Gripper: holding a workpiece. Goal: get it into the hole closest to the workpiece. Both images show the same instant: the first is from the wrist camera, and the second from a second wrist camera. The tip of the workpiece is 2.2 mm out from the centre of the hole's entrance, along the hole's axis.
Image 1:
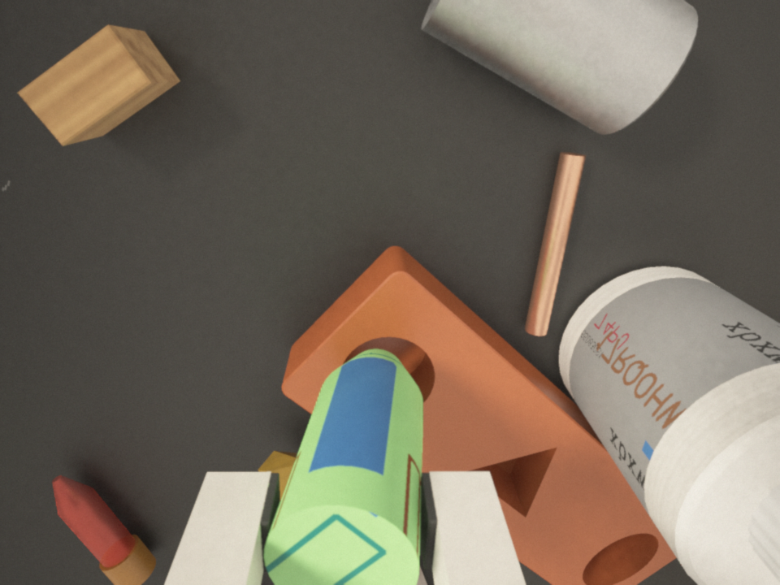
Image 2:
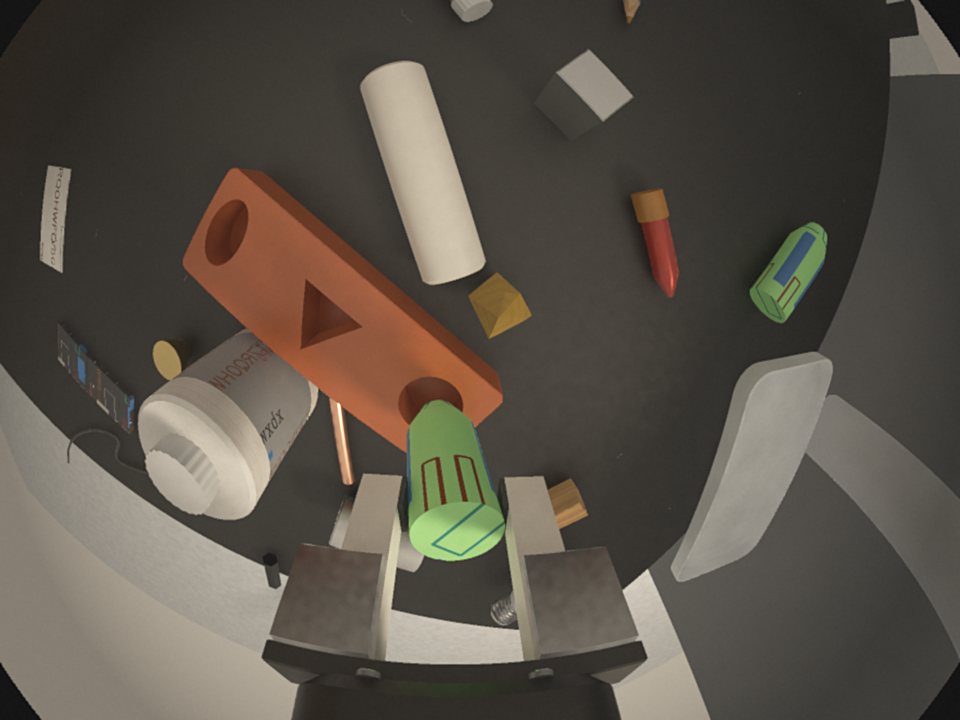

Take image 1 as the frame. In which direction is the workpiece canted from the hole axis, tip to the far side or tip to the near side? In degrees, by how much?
1.0° to the far side
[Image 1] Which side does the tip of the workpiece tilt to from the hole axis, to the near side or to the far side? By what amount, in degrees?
1.0° to the far side
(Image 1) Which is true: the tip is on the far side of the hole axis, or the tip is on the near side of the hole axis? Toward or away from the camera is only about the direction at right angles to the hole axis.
Near side
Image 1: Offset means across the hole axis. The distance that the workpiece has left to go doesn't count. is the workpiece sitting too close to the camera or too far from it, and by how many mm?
too close to the camera, 4.2 mm
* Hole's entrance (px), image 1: (387, 379)
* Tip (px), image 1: (377, 372)
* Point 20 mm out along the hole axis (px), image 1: (390, 416)
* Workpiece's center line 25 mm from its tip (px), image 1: (368, 419)
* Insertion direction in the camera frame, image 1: [-0.06, -0.39, 0.92]
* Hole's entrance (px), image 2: (430, 406)
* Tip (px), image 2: (438, 415)
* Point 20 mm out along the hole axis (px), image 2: (427, 429)
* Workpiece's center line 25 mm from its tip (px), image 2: (442, 447)
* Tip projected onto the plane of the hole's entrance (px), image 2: (438, 413)
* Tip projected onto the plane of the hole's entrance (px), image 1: (376, 368)
